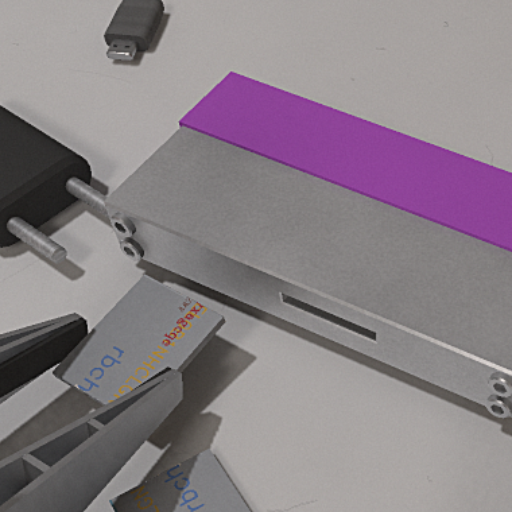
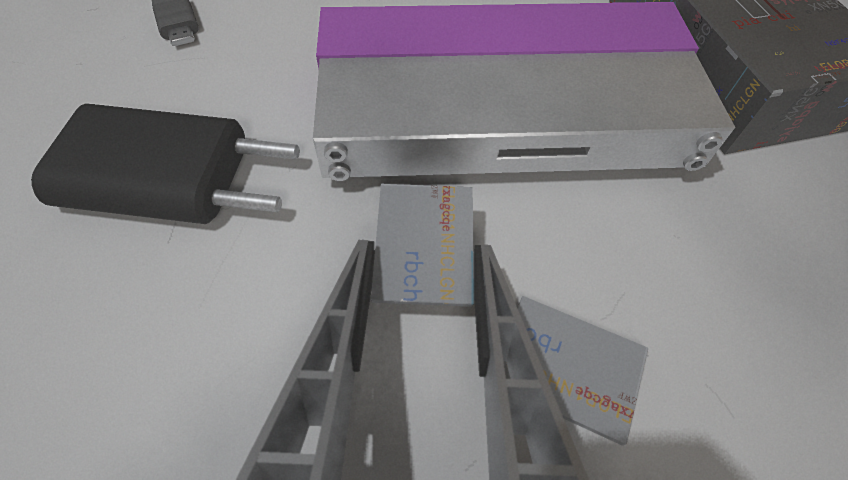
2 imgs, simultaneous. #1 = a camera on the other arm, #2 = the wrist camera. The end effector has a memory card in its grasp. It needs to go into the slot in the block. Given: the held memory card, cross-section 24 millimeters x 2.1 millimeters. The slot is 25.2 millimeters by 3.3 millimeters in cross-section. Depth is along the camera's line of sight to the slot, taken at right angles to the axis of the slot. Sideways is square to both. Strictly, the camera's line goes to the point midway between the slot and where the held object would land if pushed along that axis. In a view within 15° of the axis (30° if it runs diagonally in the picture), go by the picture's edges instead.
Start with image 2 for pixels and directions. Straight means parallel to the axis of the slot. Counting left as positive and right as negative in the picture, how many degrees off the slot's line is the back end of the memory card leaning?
6°
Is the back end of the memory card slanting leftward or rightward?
It slants leftward.
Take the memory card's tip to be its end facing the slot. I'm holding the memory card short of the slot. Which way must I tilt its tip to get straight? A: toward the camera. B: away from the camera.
B
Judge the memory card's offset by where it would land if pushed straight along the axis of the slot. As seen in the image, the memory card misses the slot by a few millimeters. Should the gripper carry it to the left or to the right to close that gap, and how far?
To the right, 32 mm
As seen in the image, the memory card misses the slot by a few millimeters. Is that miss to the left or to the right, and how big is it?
To the left, 32 mm
